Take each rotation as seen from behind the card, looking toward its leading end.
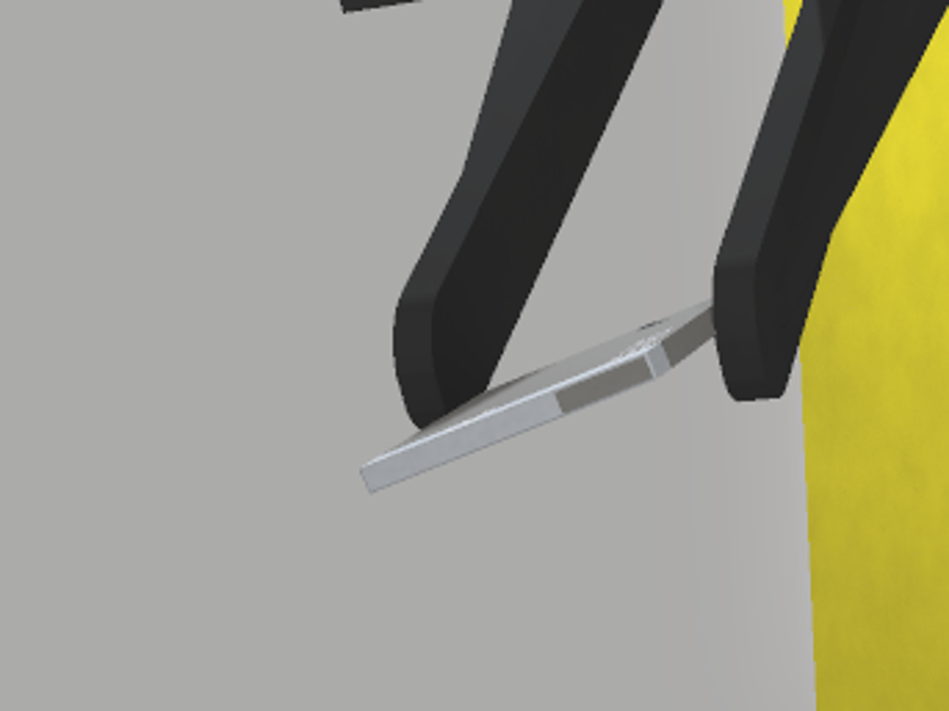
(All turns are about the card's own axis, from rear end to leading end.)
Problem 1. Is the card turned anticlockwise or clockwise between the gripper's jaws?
clockwise
